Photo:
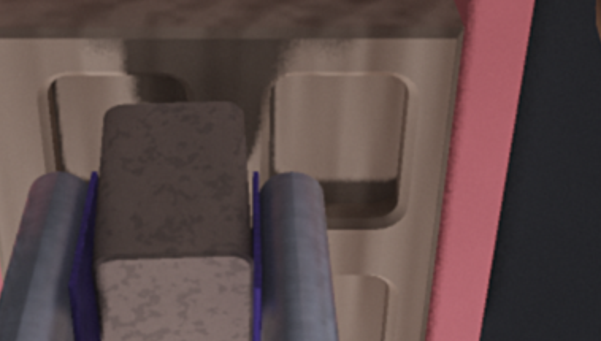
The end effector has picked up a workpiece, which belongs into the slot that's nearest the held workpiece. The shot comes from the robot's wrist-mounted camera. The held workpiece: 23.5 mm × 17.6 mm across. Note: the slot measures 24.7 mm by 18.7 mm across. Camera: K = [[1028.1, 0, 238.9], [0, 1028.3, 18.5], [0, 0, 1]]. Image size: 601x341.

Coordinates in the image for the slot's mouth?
(120, 154)
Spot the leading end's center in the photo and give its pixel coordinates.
(176, 164)
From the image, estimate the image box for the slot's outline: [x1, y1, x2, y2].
[43, 79, 190, 223]
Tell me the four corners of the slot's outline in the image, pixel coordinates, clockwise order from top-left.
(43, 79), (185, 79), (190, 223), (59, 223)
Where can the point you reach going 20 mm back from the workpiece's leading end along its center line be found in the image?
(176, 293)
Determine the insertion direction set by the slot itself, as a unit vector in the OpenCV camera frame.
[0.00, -0.50, 0.87]
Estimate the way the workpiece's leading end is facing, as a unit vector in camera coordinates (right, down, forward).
[-0.05, -0.64, 0.77]
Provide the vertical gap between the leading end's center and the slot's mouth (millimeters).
6.4 mm
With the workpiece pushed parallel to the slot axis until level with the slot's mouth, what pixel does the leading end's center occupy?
(178, 135)
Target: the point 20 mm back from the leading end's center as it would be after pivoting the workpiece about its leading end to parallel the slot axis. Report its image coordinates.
(167, 274)
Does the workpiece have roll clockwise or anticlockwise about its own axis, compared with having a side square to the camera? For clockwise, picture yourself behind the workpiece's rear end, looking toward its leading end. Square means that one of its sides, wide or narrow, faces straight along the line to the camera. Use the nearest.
Anticlockwise
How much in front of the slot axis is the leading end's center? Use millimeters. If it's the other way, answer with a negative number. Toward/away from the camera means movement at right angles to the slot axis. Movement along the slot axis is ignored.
4.5
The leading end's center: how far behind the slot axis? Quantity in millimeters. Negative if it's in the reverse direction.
-4.5
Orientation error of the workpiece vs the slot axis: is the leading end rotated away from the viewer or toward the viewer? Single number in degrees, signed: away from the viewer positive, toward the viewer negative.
-9
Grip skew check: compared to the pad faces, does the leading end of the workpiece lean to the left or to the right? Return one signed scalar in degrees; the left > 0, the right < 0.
3
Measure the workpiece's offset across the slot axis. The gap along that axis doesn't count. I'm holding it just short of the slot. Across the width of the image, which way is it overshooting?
To the right.
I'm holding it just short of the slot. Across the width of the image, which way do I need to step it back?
To the left.
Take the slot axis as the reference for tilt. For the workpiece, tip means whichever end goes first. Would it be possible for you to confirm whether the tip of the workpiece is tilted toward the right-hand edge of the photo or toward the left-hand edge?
It is tilted toward the left-hand edge.
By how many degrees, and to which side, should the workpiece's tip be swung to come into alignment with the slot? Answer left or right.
4 degrees, right
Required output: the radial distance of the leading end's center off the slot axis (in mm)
8.8 mm
